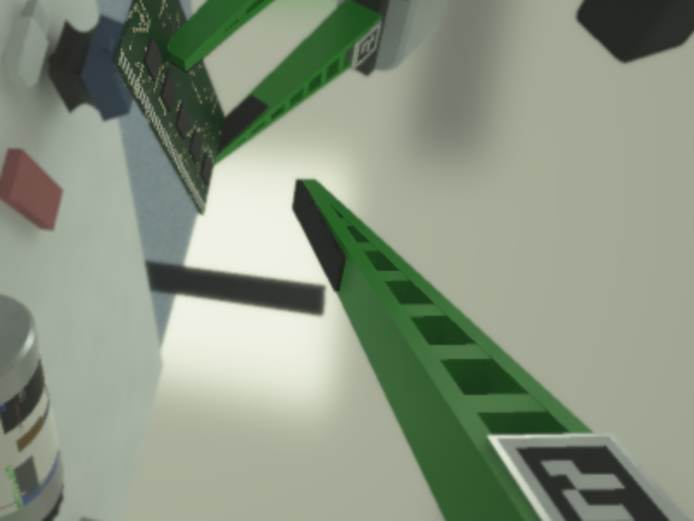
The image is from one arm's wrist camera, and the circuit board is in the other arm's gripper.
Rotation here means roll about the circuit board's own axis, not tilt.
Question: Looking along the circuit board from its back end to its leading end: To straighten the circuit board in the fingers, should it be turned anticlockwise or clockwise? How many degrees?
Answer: anticlockwise, 10.4 degrees
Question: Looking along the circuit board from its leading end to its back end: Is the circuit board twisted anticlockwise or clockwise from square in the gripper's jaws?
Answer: anticlockwise
